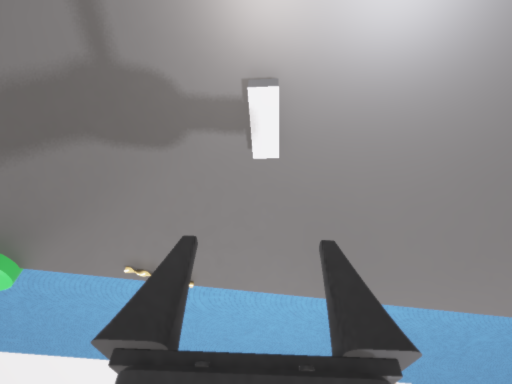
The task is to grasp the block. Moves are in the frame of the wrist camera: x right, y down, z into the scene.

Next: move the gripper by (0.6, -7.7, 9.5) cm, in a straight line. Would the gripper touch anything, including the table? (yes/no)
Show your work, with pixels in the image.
Path of the gripper's tip: (258, 242) to (264, 130)
Height above the table: 11.3 cm to -0.9 cm
After 11.5 cm, a finger hits the table at (302, 139).
Answer: yes

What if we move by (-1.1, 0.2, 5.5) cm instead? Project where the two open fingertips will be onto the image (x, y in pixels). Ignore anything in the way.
(197, 229) and (285, 231)

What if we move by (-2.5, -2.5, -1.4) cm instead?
(135, 190) and (271, 194)

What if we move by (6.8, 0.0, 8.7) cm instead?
(303, 221) and (379, 224)

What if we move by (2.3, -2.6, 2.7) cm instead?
(245, 189) and (348, 192)
